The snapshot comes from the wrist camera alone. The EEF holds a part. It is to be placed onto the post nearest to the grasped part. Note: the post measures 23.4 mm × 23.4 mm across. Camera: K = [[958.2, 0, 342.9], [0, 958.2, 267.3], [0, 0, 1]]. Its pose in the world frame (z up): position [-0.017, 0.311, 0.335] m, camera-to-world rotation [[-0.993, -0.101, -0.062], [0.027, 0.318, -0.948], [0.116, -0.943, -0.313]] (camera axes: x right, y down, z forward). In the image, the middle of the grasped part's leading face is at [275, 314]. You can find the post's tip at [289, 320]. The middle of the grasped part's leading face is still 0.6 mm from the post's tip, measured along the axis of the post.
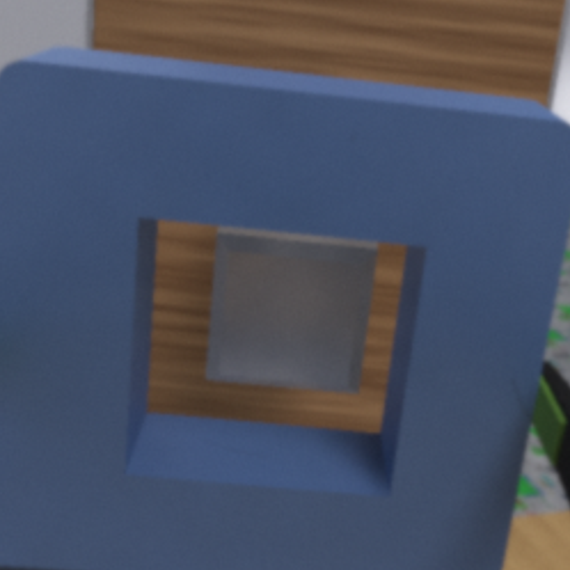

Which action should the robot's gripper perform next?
It's lined up and straight, so push it straight on.

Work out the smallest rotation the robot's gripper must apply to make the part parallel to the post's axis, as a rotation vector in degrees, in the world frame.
[0, 0, 0]

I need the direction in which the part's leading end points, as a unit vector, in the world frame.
[0.01, -1.00, -0.01]

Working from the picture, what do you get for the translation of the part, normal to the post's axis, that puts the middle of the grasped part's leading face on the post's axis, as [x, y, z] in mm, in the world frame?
[-2.2, 0.0, -1.0]

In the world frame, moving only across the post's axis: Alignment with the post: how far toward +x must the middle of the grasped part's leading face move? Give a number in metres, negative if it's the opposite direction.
-0.002

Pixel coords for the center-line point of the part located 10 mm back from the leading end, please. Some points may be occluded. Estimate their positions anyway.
[273, 340]

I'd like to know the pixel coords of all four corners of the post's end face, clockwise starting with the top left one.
[228, 251], [363, 264], [347, 386], [218, 374]

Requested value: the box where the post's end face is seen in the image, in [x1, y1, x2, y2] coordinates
[218, 251, 363, 386]

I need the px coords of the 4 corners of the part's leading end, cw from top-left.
[36, 43], [553, 102], [473, 539], [28, 502]

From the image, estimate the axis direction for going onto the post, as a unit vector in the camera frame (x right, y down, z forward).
[-0.03, -0.32, 0.95]

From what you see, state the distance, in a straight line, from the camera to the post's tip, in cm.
14.1 cm

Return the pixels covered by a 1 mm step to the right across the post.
6.8

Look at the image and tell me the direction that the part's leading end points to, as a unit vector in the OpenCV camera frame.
[-0.03, -0.31, 0.95]

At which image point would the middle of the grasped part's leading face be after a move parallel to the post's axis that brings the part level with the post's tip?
[275, 312]
